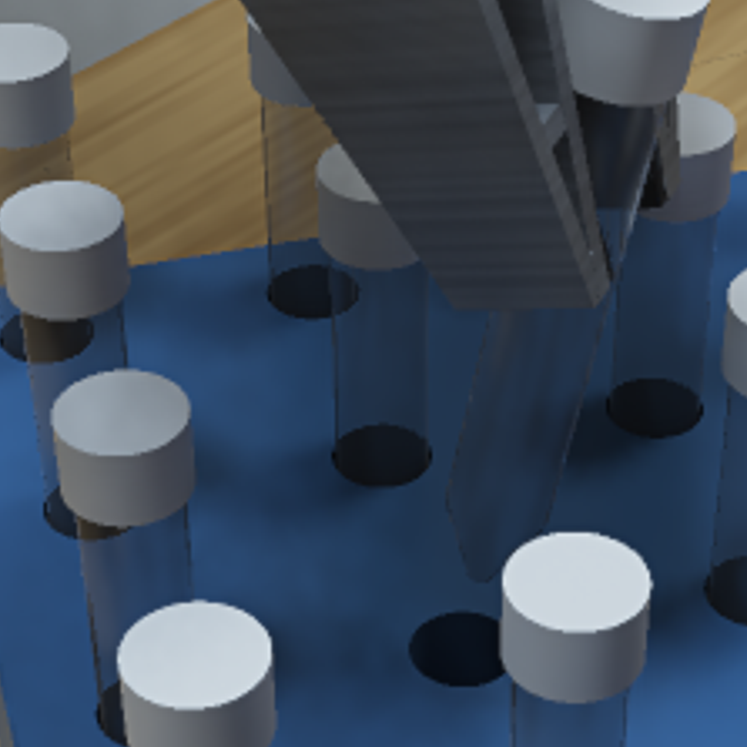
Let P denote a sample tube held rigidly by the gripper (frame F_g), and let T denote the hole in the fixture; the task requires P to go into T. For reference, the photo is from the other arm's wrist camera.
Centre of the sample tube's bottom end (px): [479, 573]
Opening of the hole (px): [463, 648]
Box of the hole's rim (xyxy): [409, 611, 517, 686]
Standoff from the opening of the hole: 12.1 mm

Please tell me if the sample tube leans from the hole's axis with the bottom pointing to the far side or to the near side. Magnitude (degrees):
Far side, 1 degree

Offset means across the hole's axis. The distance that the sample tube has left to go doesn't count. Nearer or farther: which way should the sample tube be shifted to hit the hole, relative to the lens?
Farther

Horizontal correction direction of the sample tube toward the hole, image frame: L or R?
L

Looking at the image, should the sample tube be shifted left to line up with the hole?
Yes

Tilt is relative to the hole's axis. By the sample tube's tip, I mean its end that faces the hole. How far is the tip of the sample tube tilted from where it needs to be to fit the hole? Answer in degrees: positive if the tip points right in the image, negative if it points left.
-10°

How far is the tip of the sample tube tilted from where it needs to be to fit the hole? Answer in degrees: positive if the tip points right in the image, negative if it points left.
-10°
